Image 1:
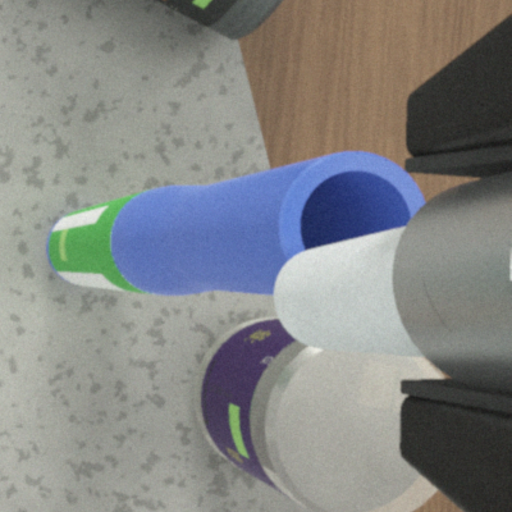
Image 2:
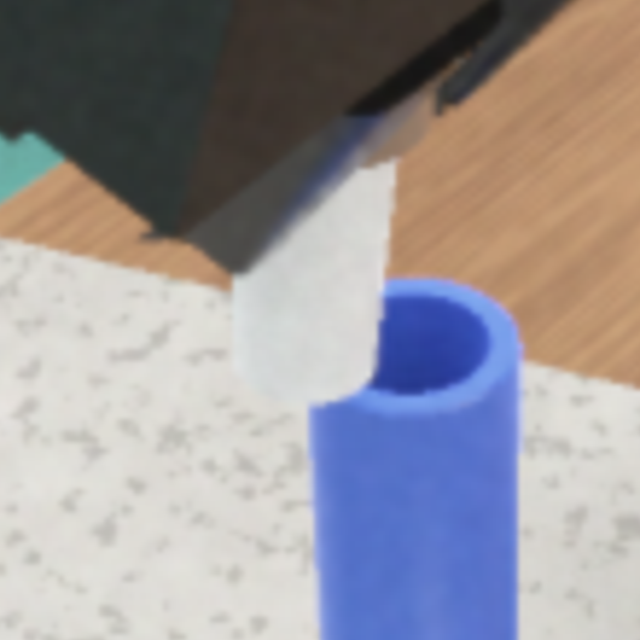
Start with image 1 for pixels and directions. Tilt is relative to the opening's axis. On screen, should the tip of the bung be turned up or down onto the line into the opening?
up
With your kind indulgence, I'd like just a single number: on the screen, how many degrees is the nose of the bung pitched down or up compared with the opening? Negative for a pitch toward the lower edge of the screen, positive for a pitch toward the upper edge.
-5°
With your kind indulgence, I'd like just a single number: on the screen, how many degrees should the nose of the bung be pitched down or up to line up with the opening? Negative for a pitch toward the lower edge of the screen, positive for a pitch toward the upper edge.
+5°
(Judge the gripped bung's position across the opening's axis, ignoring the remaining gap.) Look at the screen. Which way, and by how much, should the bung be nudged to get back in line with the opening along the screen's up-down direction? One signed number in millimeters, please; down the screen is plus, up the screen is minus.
-10.0 mm
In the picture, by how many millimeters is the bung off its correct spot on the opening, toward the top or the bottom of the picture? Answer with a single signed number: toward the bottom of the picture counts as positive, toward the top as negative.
+10.0 mm
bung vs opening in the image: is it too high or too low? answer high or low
low
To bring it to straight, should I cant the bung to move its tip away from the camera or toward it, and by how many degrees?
Tip away from the camera, 2°
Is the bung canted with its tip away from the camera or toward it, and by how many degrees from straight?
Tip toward the camera, 2°
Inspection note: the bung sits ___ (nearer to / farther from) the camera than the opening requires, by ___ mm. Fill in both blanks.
Nearer to, 5.7 mm
